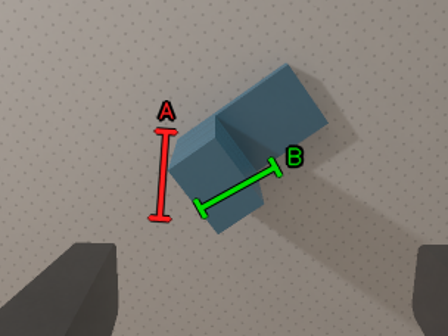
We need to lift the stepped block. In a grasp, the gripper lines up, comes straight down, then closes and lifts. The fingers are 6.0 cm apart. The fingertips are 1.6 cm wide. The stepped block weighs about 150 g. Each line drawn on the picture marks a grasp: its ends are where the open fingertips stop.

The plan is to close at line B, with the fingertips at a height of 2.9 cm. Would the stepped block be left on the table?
No.
